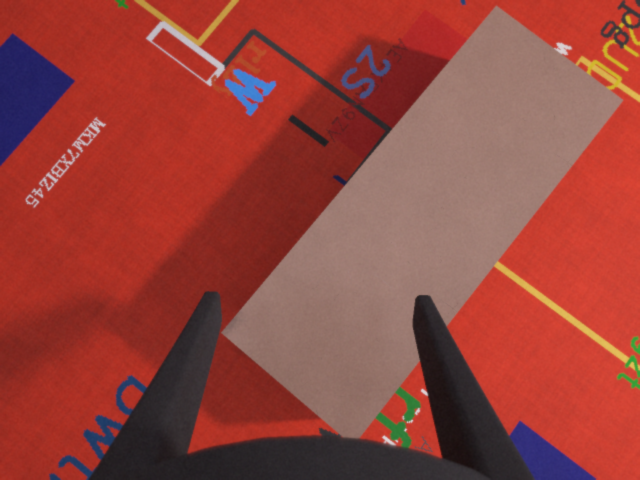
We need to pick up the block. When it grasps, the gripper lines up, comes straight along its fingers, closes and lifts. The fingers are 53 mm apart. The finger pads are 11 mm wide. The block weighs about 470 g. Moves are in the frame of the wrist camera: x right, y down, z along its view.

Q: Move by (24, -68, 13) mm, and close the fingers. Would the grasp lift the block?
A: No

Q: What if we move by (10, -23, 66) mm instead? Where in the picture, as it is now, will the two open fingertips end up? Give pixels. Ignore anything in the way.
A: (277, 227) and (408, 230)

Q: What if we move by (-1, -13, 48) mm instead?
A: (244, 255) and (387, 257)

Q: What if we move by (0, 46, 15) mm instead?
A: (230, 452) and (404, 455)

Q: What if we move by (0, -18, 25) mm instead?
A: (236, 242) and (399, 245)

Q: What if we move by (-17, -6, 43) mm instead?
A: (196, 275) and (344, 278)

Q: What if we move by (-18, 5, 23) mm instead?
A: (177, 313) and (343, 316)
